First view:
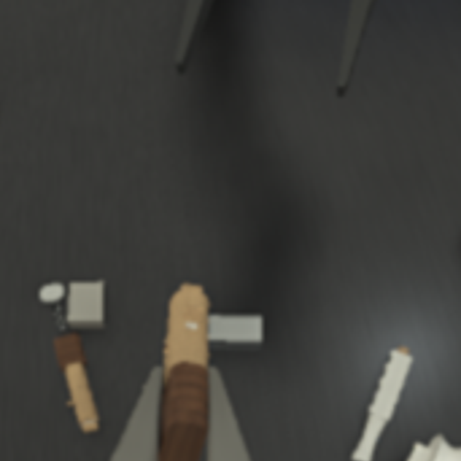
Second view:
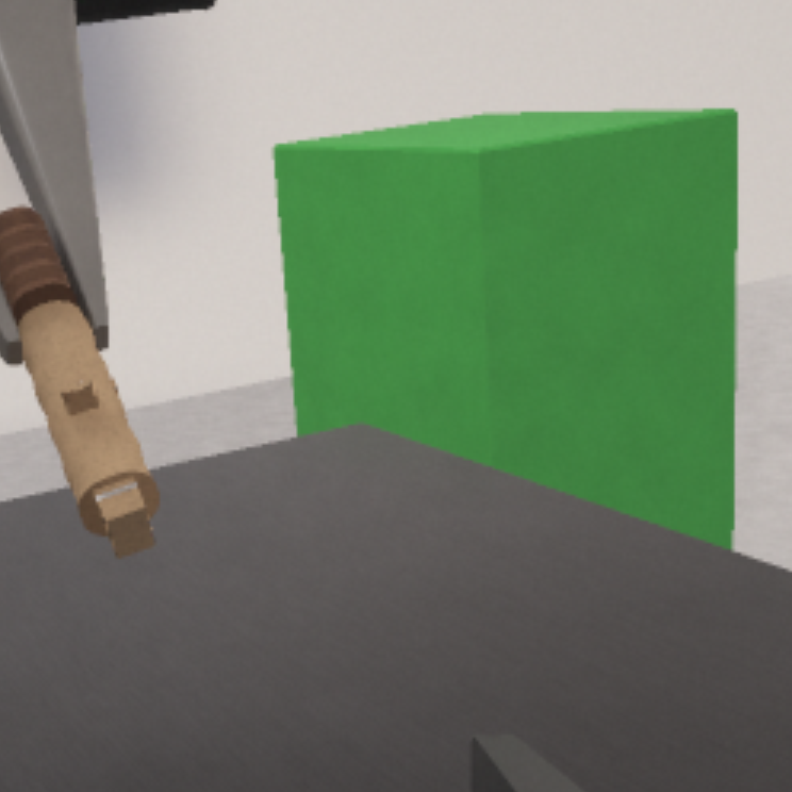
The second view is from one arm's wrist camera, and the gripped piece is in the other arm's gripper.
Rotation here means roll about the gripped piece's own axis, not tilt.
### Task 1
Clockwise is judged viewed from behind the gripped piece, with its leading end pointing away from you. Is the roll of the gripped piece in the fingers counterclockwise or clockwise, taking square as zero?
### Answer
clockwise
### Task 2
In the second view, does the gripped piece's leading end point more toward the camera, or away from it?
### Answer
toward
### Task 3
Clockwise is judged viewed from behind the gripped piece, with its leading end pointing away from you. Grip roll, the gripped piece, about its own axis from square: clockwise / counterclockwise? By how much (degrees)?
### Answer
12 degrees clockwise
